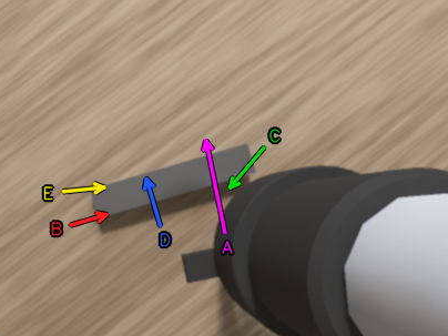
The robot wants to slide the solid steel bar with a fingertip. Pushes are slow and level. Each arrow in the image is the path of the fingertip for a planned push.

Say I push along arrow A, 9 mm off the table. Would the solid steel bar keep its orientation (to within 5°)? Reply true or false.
false

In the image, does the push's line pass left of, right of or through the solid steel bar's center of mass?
Right of it

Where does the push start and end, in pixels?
From (224, 232) to (206, 140)
